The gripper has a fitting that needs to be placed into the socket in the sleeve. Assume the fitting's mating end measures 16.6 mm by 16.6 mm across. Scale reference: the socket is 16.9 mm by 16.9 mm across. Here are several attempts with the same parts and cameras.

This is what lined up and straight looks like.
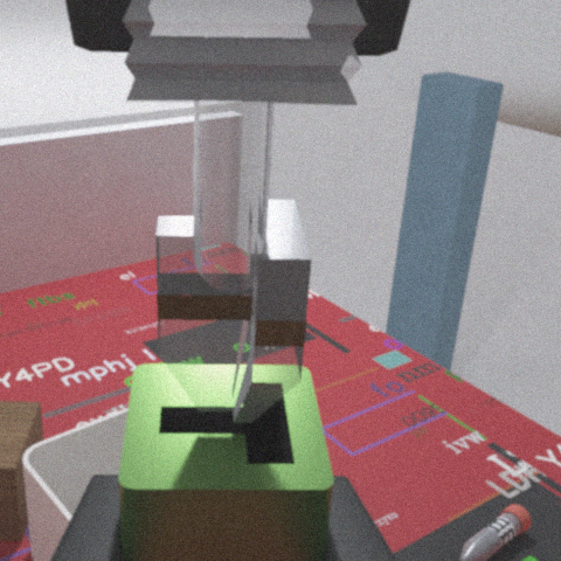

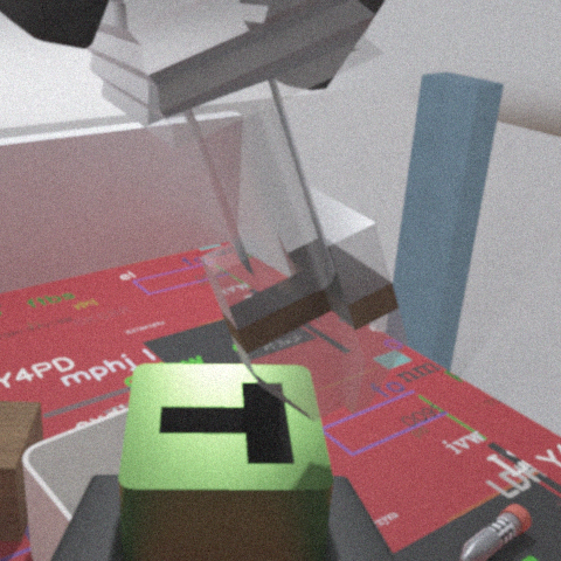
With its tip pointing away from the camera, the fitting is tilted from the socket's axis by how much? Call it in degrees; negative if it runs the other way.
3
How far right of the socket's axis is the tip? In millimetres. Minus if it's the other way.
13.9
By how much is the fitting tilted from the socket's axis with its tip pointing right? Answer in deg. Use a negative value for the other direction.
20
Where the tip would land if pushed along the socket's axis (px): (330, 431)
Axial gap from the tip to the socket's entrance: 4.2 mm

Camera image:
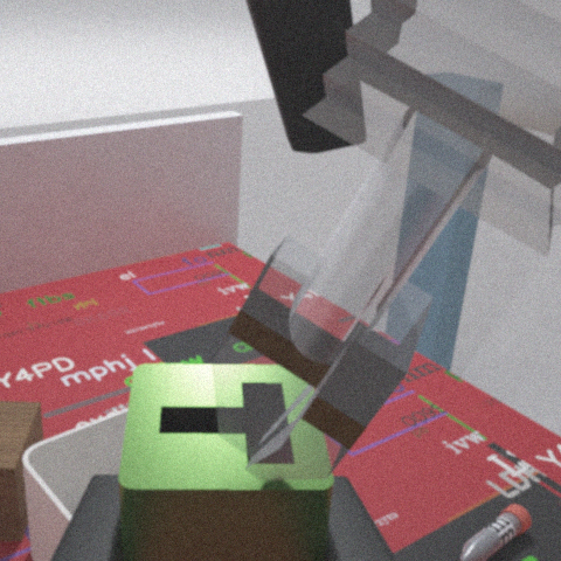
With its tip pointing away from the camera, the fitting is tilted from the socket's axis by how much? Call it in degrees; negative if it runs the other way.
7
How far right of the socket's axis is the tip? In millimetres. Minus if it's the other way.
2.9
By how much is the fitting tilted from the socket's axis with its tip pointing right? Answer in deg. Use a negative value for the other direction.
-22
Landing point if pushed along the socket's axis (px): (245, 467)
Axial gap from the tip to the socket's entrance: 3.1 mm

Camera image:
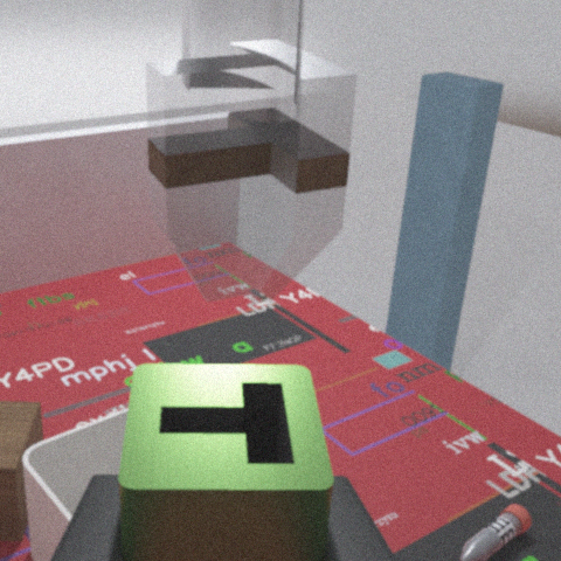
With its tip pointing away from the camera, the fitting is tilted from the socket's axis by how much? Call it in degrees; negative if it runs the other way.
1
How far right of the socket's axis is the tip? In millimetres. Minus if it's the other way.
0.5
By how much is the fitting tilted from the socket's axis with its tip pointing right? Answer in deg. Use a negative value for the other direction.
1
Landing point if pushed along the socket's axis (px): (226, 446)
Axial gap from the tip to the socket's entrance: 22.0 mm

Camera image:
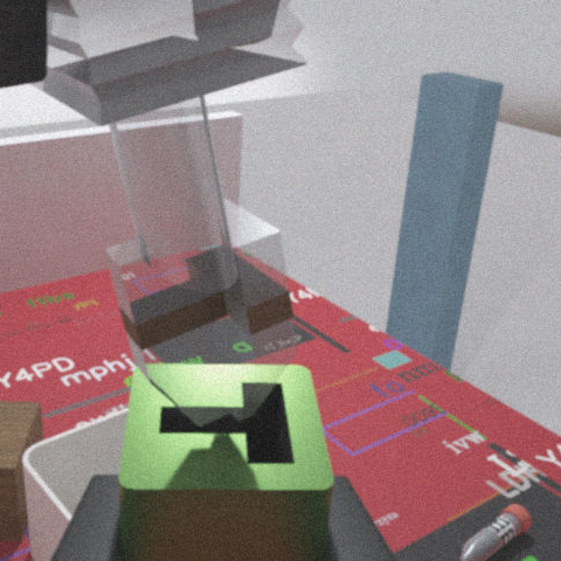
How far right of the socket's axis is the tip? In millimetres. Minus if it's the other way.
-0.7
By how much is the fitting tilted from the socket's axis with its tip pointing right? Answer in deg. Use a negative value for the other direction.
11
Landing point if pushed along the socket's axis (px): (218, 427)
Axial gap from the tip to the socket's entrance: 2.6 mm

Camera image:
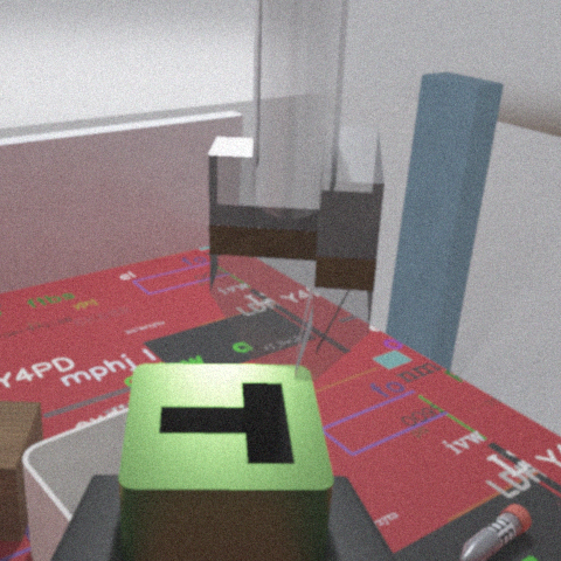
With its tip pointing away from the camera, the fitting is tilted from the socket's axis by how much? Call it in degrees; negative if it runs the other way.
1
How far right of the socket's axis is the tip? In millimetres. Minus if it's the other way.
7.2
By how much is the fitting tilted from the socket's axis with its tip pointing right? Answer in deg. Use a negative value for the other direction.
1
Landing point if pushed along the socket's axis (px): (279, 455)
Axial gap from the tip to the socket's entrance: 13.9 mm

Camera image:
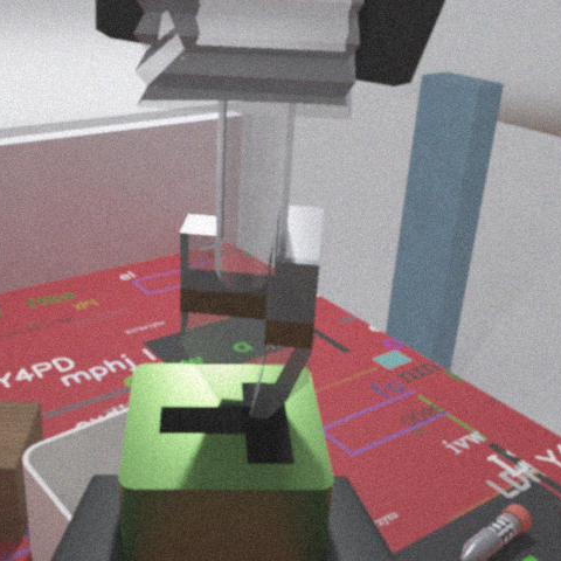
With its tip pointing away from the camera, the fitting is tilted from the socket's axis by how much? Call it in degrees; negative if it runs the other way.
0
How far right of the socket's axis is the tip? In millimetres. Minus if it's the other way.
2.7
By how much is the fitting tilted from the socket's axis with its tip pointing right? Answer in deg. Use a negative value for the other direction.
0
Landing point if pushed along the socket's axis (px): (244, 402)
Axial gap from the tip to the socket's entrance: 0.3 mm

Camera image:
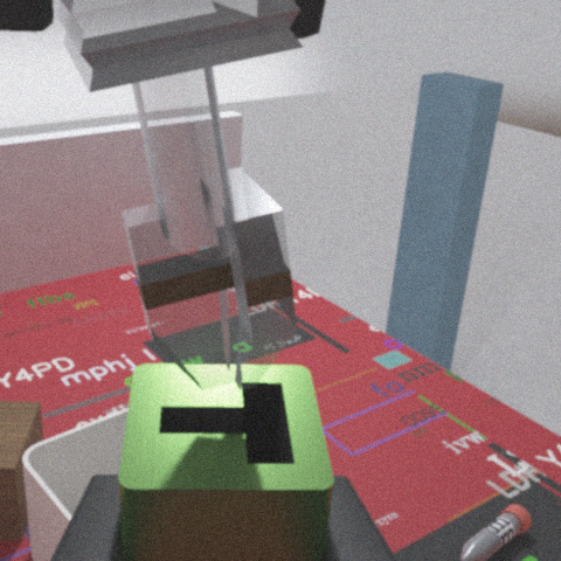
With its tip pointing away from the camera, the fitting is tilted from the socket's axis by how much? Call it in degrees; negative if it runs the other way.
0
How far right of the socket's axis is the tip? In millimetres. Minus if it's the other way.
-0.1
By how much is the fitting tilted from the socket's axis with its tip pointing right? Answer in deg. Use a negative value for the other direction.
10
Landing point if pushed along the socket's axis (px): (223, 404)
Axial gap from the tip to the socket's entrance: 4.1 mm
